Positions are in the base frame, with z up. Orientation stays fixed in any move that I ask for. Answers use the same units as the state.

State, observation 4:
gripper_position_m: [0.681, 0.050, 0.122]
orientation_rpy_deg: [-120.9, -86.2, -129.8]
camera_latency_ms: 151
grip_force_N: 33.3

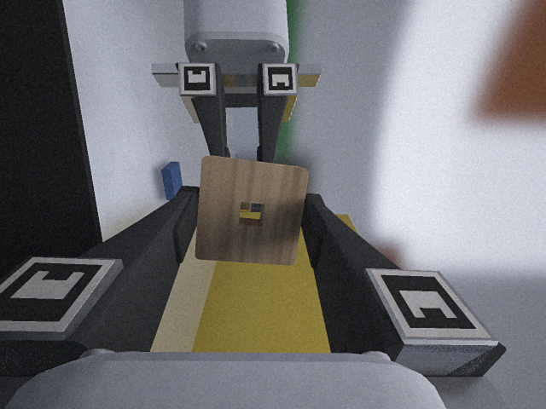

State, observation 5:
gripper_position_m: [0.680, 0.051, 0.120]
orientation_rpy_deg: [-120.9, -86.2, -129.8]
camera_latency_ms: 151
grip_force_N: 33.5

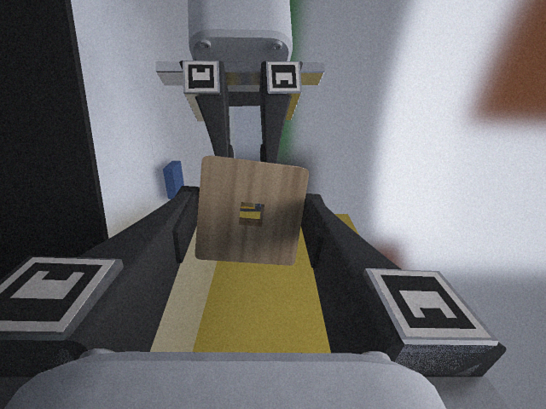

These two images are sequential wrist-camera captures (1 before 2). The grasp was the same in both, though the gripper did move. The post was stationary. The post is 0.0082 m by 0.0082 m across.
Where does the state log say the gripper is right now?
[0.680, 0.051, 0.120]
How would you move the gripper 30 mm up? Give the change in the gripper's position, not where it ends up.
[0.000, 0.000, 0.030]
